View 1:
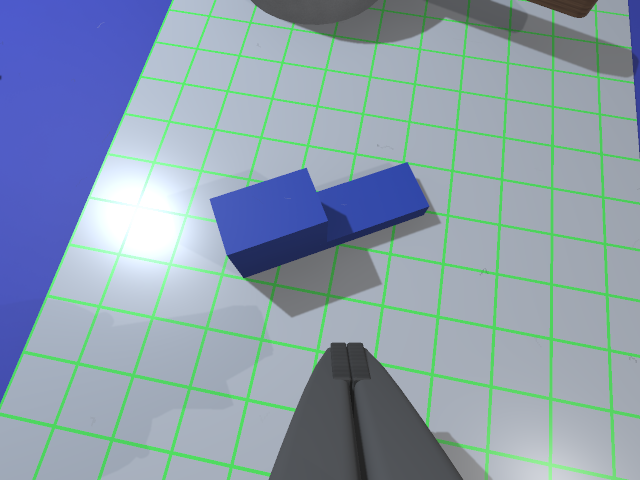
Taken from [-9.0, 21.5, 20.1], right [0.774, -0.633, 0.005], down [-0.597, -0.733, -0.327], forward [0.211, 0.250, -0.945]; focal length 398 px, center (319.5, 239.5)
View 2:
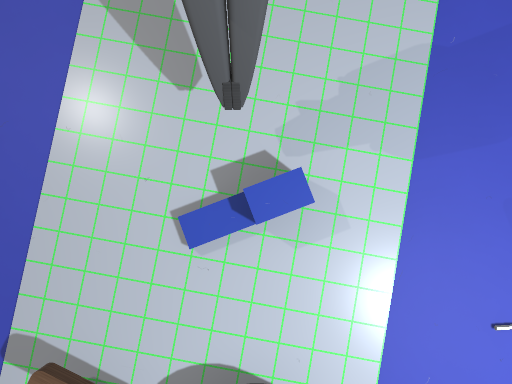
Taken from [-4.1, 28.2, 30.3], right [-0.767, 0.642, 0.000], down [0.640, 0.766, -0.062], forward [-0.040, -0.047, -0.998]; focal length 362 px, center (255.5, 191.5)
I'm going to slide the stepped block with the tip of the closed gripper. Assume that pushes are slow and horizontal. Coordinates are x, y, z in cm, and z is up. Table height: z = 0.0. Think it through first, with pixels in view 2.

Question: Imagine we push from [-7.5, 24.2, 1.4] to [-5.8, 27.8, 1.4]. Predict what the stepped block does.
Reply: Center of mass: [260, 203]
Path: [255, 148] to [268, 197]
Looking along the push, its line passes 0.7 cm left of the center of mass.
Pushing on the left turns it clockwise.
Answer: It slides, and turns clockwise by about 20° (seen from above).
